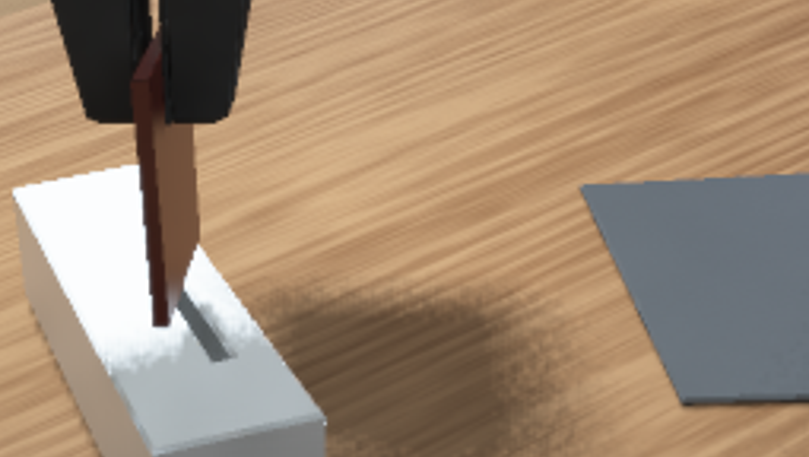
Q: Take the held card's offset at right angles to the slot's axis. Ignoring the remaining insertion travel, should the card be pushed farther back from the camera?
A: Yes.
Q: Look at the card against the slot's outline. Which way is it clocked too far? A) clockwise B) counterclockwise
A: A
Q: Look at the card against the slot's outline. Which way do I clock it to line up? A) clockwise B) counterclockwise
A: B
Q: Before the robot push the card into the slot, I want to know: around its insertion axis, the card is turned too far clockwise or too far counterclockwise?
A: Too far clockwise
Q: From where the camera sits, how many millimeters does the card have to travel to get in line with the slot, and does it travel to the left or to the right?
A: 1.8 mm, to the right
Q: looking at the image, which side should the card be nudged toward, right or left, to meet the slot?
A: right
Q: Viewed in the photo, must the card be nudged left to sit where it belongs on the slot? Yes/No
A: No
